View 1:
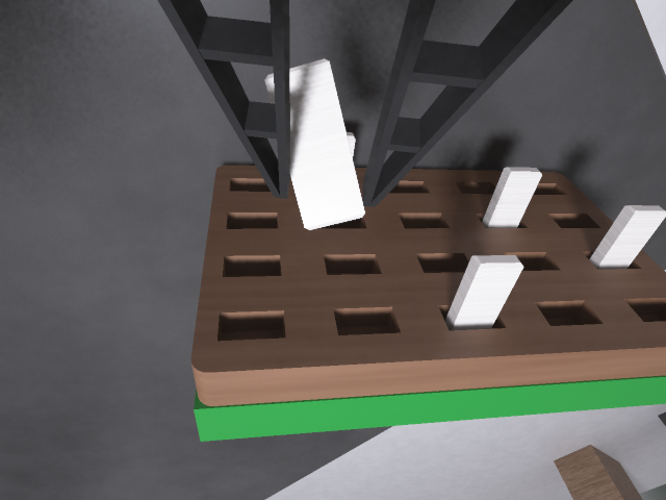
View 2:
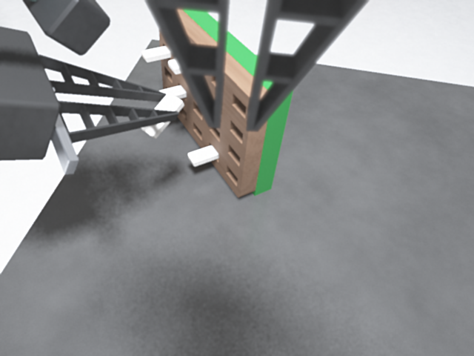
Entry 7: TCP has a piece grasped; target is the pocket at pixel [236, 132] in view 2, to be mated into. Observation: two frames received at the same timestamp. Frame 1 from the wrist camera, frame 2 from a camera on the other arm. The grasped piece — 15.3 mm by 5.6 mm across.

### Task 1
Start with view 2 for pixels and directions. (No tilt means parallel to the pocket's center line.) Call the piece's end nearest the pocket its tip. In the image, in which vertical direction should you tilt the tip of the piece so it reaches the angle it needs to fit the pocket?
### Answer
Down
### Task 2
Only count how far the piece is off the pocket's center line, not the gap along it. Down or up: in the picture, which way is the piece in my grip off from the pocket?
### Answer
up
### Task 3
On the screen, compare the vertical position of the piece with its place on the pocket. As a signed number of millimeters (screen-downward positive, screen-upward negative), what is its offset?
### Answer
-41.5 mm
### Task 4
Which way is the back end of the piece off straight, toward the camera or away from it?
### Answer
Away from the camera, by 8°.
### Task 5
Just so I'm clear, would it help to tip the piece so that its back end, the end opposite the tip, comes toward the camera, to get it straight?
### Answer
Yes
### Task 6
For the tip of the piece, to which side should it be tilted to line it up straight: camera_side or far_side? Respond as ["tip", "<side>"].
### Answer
["tip", "far_side"]
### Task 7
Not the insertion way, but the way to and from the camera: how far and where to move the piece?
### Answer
7.4 mm farther from the camera
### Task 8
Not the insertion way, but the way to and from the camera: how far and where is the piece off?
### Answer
7.4 mm too close to the camera
